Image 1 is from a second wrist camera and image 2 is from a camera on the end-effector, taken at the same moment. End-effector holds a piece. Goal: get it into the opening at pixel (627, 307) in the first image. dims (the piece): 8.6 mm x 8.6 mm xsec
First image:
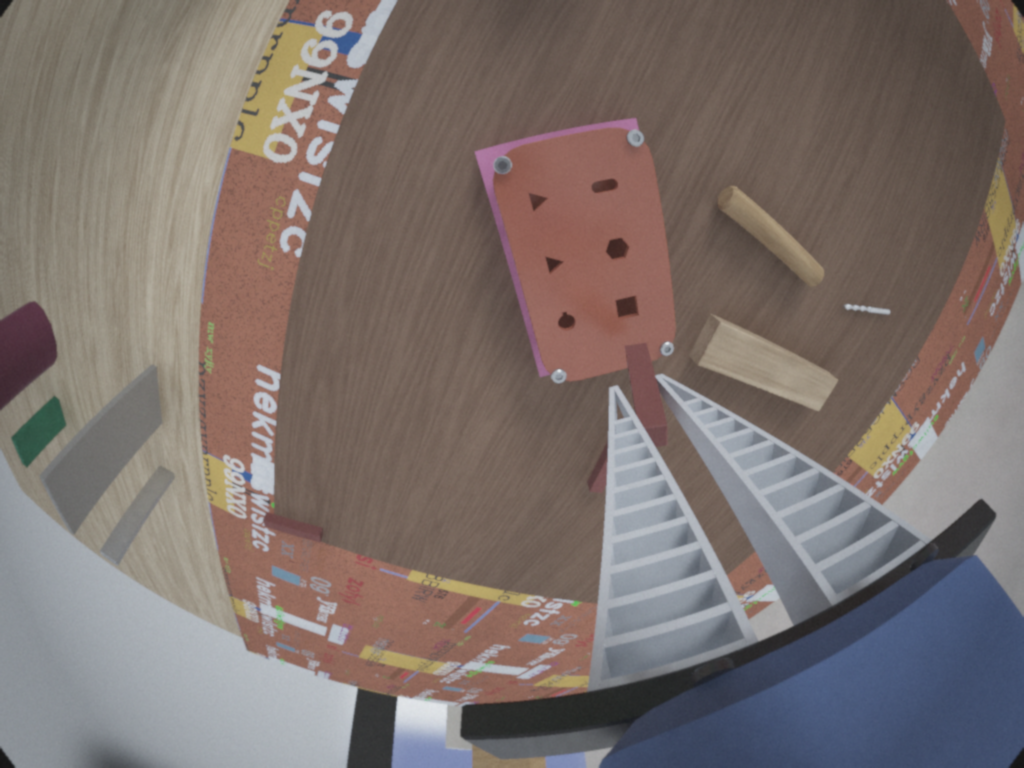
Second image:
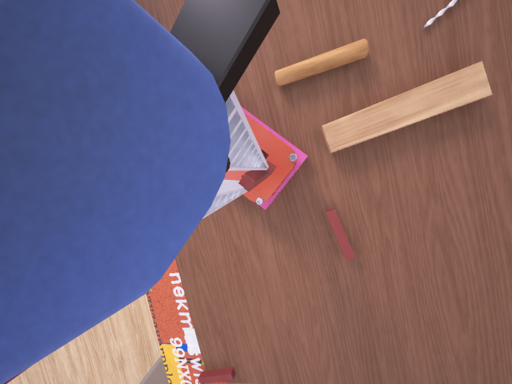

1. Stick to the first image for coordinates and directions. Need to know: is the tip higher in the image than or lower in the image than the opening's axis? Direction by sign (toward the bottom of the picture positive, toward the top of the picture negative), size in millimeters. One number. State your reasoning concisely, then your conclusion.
Tip at (636, 353), opening at (627, 307)
Gap along the axis ≈ 13.4 mm
Pushed straight in, it lands at (626, 338)
Its miss has a component of 31.0 px toward the bottom of the picture
Scale that way ≈ 2.26 px/mm
Offset = 31.0 / 2.26 = 13.7 mm
Answer: 13.7

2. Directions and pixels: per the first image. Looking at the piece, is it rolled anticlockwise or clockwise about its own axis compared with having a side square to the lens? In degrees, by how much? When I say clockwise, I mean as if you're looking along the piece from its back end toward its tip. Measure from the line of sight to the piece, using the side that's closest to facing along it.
Clockwise, 5 degrees

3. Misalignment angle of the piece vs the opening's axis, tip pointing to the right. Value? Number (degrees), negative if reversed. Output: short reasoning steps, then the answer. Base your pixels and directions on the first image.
Tip at (636, 353)
30 mm back along its center line: (646, 399)
If it were straight, that would be at (663, 394)
The difference has a component of 15.9 px to the left
At about 2.77 px/mm, that's 15.9 / 2.77 = 5.7 mm
Its back end leans asin(5.7 / 30) = 11° that way, so its tip points to the right
Answer: 11

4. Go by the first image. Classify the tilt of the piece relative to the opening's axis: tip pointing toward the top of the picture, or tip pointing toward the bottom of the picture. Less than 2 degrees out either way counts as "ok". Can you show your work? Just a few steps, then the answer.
Tip at (636, 353)
30 mm back along its center line: (646, 399)
If it were straight, that would be at (663, 394)
The difference has a component of 5.3 px toward the bottom of the picture
At about 2.64 px/mm, that's 5.3 / 2.64 = 2.0 mm
Its back end leans asin(2.0 / 30) = 4° that way, so its tip points toward the top of the picture
Answer: Up

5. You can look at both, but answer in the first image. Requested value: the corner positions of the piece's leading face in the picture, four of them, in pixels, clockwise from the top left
(625, 345), (645, 343), (646, 360), (627, 362)

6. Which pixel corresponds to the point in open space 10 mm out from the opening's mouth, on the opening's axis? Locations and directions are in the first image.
(635, 316)

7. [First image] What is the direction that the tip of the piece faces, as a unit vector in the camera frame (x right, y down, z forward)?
[0.16, -0.57, 0.81]

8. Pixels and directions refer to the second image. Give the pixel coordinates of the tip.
(269, 167)

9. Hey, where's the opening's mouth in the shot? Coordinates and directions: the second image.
(262, 156)

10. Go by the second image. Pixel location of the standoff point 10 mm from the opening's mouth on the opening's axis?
(259, 155)

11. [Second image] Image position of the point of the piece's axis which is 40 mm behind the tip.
(251, 179)

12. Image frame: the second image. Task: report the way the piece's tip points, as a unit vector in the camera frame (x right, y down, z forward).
[0.35, -0.30, 0.89]

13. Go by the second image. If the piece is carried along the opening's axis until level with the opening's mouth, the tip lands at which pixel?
(272, 167)

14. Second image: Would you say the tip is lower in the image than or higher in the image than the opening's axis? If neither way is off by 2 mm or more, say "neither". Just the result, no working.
Lower

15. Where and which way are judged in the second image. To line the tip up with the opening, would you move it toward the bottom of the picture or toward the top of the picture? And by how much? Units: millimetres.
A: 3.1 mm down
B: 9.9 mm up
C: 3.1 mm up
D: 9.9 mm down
B
